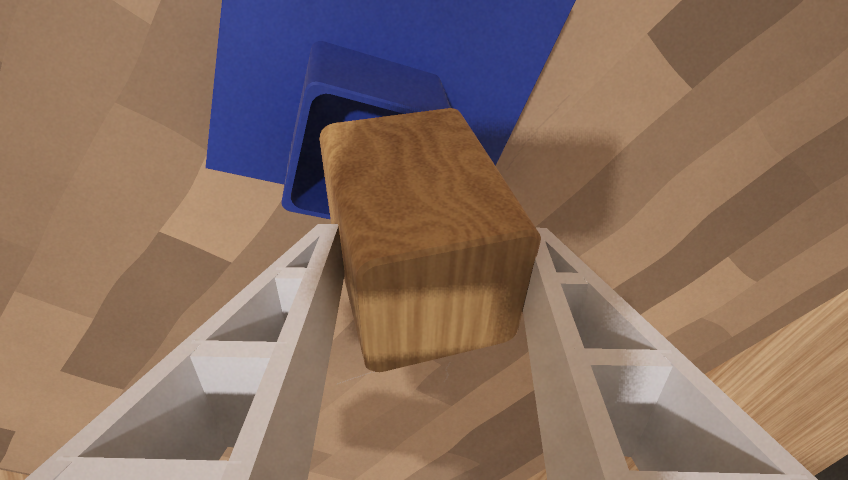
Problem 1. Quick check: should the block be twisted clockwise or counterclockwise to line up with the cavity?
clockwise
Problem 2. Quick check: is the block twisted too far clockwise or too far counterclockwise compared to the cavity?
counterclockwise
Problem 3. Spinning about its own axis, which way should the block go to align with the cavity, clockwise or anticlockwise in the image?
It should go clockwise.
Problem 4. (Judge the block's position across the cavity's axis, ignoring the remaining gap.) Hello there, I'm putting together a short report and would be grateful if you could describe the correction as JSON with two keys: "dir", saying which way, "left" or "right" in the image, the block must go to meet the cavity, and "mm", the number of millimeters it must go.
{"dir": "left", "mm": 5.0}
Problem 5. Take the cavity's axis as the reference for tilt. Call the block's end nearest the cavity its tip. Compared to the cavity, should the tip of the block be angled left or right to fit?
Right.
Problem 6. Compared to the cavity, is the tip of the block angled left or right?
Left.
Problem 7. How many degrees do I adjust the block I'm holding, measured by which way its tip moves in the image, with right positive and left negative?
9°
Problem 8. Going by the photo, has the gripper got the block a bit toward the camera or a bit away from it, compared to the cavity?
A bit toward the camera, 1.8 mm.
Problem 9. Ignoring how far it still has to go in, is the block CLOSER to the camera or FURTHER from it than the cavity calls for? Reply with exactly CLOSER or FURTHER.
CLOSER
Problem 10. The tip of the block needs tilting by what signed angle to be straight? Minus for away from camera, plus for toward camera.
-5°
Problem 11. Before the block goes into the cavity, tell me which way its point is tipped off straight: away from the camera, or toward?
Toward
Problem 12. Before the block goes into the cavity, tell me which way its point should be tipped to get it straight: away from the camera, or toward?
Away
